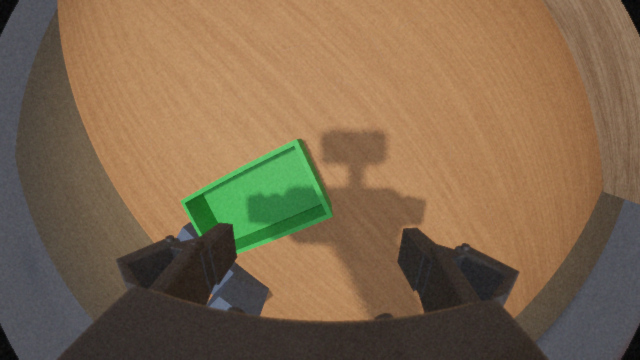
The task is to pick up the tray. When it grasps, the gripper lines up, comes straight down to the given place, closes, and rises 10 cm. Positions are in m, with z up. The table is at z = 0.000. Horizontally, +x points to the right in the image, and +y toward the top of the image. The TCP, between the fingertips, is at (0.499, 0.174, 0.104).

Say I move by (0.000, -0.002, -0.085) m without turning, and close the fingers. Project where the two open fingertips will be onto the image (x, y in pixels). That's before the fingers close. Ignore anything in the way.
(269, 202) and (370, 204)

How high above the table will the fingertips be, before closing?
0.018 m

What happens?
It's held firmly, and lifts cleanly.
